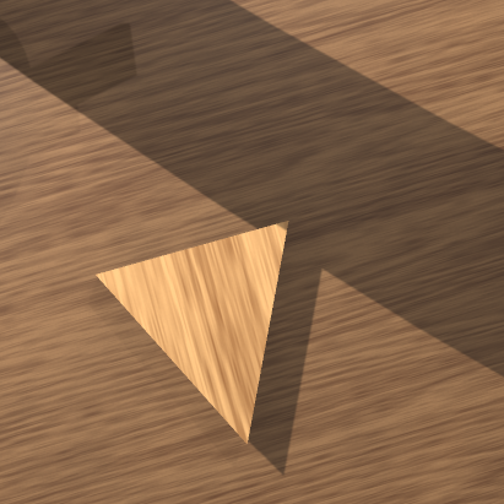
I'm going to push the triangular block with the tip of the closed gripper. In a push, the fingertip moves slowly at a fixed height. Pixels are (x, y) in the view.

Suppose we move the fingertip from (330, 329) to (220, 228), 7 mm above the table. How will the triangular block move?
It slides, and turns counterclockwise by about 40° (seen from above).
